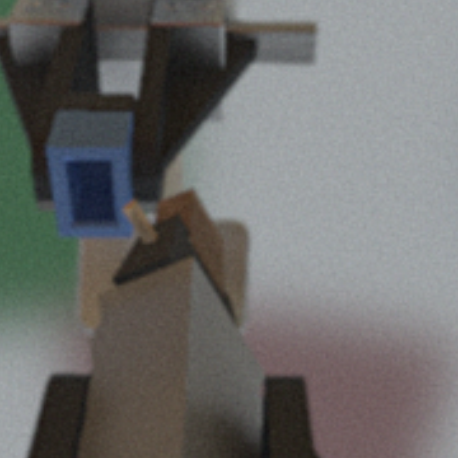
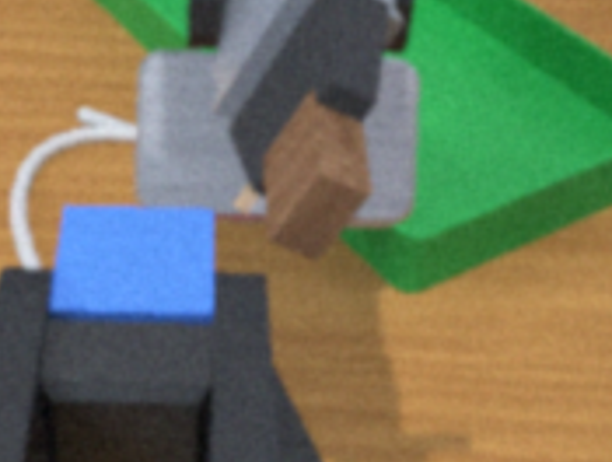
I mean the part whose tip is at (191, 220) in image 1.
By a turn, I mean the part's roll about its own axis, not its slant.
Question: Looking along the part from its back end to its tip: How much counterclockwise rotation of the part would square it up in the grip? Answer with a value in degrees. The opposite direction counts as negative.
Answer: -26.4

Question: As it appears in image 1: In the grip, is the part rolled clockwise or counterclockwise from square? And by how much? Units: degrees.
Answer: counterclockwise, 26.4°

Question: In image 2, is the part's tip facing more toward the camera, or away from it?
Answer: toward
